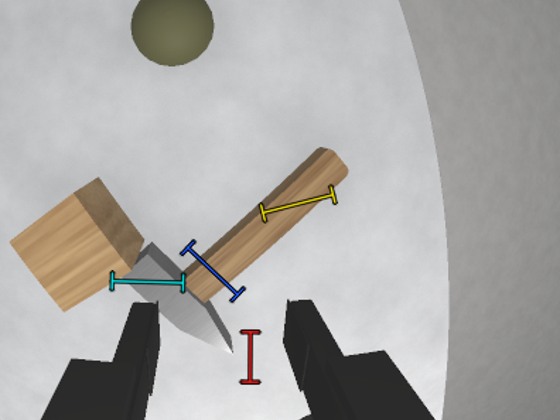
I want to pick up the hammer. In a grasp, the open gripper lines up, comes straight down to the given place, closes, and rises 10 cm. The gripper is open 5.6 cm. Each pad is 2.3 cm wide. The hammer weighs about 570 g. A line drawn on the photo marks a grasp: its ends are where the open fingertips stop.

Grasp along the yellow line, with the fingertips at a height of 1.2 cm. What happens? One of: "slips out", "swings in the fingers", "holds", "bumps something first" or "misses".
bumps something first
